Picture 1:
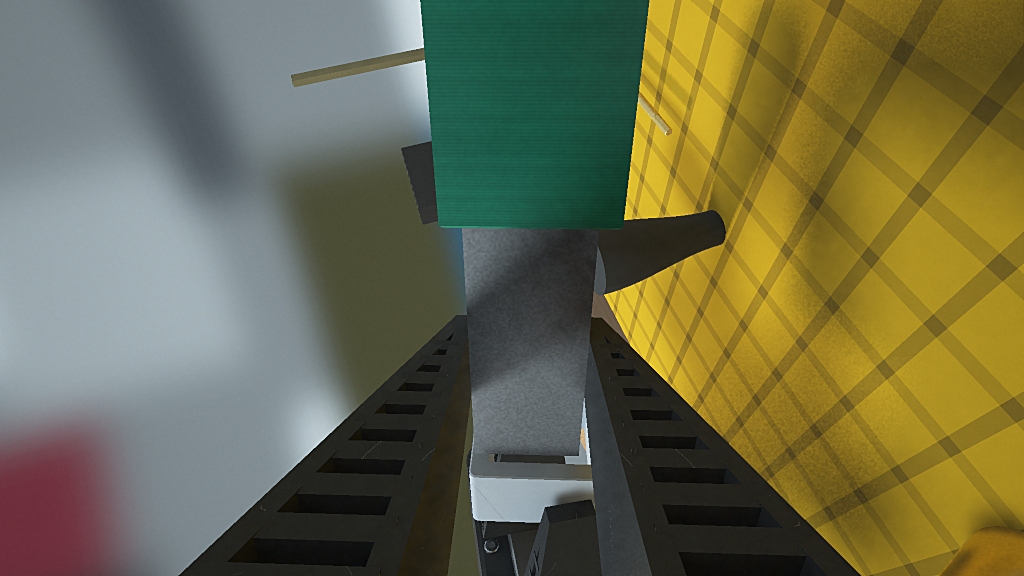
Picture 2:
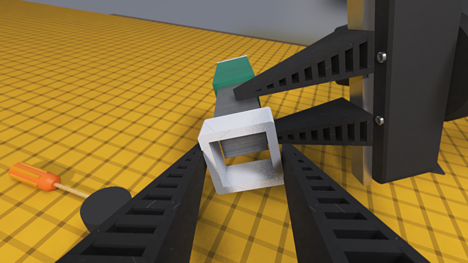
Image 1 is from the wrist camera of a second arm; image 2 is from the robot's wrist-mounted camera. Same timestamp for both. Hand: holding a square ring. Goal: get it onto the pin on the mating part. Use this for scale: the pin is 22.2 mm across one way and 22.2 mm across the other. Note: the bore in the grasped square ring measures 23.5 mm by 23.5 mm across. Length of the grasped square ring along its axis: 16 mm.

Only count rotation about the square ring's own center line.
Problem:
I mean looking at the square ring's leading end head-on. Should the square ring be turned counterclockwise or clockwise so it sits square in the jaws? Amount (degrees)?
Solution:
counterclockwise, 13°
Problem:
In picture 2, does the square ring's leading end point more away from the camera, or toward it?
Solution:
away
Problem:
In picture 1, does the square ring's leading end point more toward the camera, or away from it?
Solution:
toward
